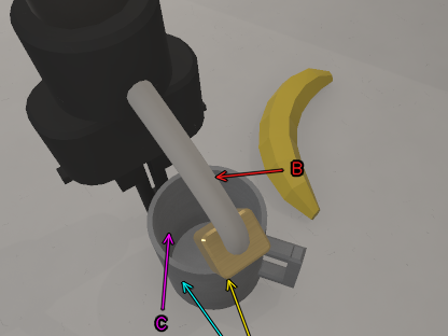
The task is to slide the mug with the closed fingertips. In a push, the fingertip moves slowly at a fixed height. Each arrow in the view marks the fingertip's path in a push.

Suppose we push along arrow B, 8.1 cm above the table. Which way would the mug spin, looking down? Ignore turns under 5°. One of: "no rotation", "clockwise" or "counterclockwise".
counterclockwise
